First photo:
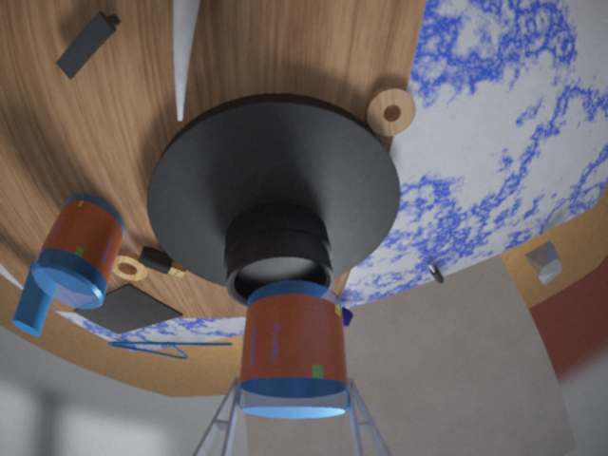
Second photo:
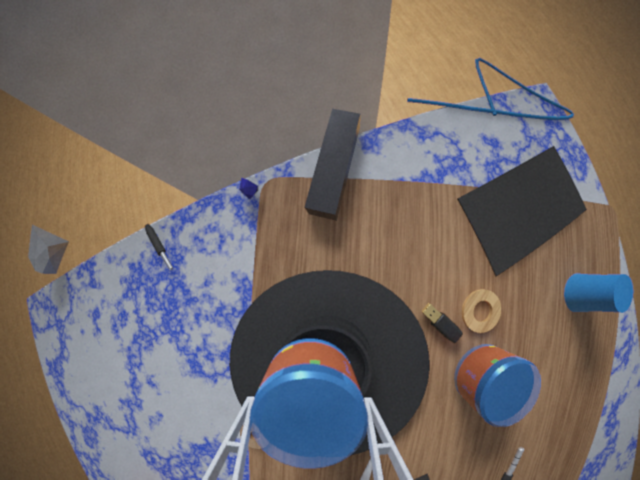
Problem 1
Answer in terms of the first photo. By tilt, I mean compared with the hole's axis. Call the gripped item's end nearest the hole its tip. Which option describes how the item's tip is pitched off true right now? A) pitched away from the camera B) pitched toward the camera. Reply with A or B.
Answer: A
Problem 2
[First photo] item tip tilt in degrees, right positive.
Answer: 7
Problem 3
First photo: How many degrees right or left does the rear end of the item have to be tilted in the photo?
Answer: 7° right.
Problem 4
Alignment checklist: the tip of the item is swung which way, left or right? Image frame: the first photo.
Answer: right
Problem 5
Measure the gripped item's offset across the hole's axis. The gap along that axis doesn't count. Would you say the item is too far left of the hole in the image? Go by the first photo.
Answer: No
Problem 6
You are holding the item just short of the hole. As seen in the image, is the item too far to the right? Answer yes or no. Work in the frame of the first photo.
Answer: Yes
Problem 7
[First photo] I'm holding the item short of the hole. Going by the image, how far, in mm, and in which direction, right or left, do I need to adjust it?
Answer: 6.2 mm, left
